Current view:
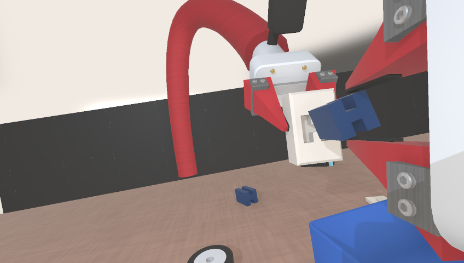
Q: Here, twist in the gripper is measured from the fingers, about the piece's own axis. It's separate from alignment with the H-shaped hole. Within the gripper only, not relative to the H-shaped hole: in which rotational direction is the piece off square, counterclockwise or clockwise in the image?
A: Counterclockwise

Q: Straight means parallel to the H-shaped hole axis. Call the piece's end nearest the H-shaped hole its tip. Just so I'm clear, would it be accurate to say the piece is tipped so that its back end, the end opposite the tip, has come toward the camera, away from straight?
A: Yes

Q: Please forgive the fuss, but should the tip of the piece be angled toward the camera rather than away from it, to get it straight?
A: Yes

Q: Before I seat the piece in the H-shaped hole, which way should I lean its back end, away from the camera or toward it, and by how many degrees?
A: Away from the camera, by 5 degrees.

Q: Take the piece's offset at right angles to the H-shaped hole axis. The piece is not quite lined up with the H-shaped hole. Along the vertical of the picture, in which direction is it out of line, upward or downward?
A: Upward

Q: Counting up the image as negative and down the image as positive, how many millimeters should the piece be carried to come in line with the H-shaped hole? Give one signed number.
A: +5.2 mm

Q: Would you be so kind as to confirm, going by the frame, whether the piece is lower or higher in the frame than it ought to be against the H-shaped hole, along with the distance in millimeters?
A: Higher, 5.2 mm

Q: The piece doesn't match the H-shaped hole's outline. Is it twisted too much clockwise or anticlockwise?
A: anticlockwise

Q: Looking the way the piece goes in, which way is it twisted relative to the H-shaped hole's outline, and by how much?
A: Counterclockwise, 16°

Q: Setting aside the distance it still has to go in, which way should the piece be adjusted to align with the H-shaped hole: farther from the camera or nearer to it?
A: Nearer

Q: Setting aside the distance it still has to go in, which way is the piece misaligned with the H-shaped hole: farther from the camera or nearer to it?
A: Farther

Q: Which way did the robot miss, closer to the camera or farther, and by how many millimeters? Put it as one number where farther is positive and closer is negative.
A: +2.5 mm
